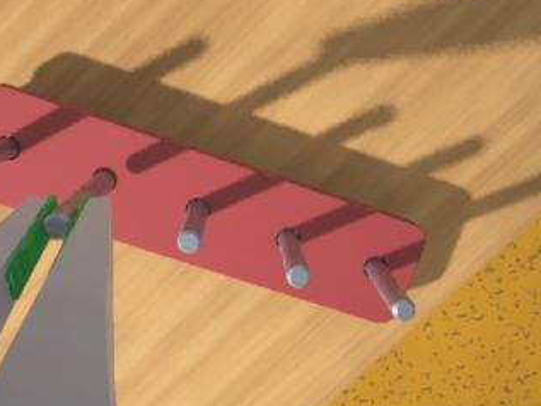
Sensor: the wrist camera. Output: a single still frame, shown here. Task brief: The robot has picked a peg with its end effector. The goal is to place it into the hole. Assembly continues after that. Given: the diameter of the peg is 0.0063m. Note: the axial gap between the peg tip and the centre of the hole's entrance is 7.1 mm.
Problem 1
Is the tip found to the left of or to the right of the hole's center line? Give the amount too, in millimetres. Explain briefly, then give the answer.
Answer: Tip at [103, 182], hole at [104, 179]
Gap along the axis ≈ 7.1 mm
Pushed straight in, it lands at [108, 177]
Its miss has a component of 3.8 px right
Scale that way ≈ 3.27 px/mm
Offset = 3.8 / 3.27 = 1.2 mm
So: right, 1.2 mm

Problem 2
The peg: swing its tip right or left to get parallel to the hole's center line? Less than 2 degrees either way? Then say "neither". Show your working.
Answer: Tip at [103, 182]
50 mm back along its center line: [59, 224]
If it were straight, that would be at [53, 226]
The difference has a component of 5.7 px right
At about 4.69 px/mm, that's 5.7 / 4.69 = 1.2 mm
Its back end leans asin(1.2 / 50) = 1° that way, so its tip points left
So: neither

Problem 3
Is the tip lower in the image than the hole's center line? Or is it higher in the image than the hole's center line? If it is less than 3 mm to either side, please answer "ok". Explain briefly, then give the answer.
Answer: Tip at [103, 182], hole at [104, 179]
Gap along the axis ≈ 7.1 mm
Pushed straight in, it lands at [108, 177]
Its miss has a component of 1.7 px toward the top of the picture
Scale that way ≈ 3.18 px/mm
Offset = 1.7 / 3.18 = 0.5 mm
So: ok

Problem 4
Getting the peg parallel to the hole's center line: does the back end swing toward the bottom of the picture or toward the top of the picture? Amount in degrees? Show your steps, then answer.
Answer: Tip at [103, 182]
50 mm back along its center line: [59, 224]
If it were straight, that would be at [53, 226]
The difference has a component of 1.8 px toward the top of the picture
At about 4.48 px/mm, that's 1.8 / 4.48 = 0.4 mm
Its back end leans asin(0.4 / 50) = 0° that way
So: 0 degrees

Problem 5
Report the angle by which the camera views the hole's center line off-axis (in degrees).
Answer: 16 degrees

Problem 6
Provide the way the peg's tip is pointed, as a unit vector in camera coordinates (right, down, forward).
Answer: [-0.08, -0.17, 0.98]

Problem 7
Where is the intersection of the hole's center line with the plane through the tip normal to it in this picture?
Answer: [99, 183]

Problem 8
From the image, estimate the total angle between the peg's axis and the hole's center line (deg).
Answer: 1 degree
